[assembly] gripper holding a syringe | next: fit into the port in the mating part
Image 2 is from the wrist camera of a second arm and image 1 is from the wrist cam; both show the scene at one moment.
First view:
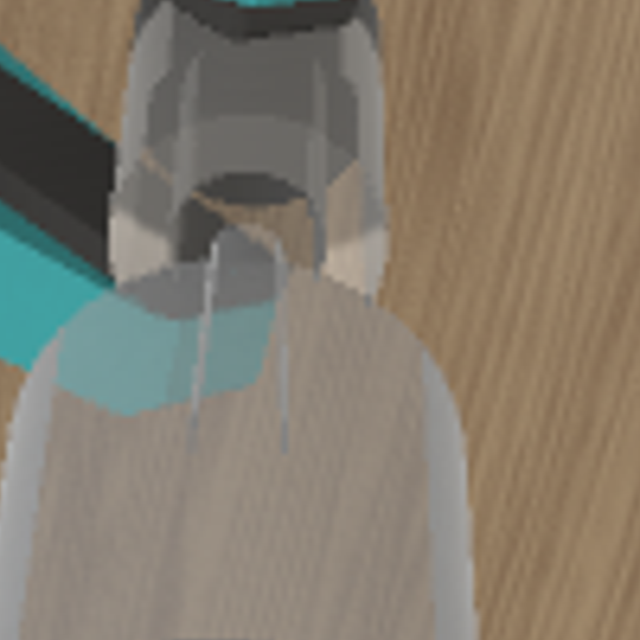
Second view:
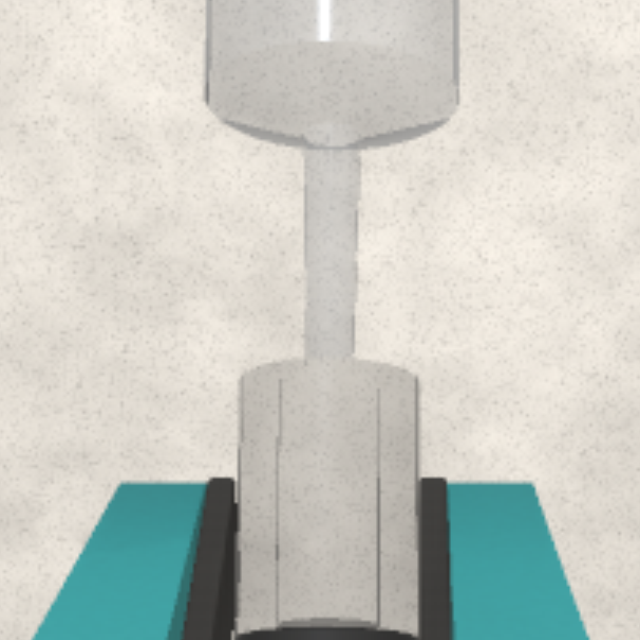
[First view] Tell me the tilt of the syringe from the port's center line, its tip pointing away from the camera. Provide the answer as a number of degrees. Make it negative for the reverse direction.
0

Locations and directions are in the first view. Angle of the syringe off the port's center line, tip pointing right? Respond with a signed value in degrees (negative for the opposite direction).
0

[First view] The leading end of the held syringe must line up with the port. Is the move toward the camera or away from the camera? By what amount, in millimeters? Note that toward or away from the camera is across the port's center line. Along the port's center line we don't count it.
0.0 mm
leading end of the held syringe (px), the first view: (246, 257)
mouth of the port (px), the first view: (247, 245)
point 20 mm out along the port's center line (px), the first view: (238, 433)
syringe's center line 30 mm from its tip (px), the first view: (232, 559)
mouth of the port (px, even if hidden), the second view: (329, 382)
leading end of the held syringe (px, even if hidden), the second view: (329, 364)
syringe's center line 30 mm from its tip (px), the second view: (333, 4)
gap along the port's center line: 1.5 mm
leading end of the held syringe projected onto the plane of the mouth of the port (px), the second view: (329, 382)
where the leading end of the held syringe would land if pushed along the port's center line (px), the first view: (247, 245)
